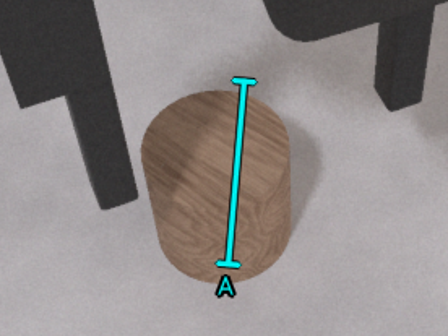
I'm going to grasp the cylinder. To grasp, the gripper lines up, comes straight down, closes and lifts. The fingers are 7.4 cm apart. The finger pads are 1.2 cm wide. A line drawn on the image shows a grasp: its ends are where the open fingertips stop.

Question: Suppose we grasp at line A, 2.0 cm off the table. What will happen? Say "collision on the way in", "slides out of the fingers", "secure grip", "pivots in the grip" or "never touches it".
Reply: secure grip
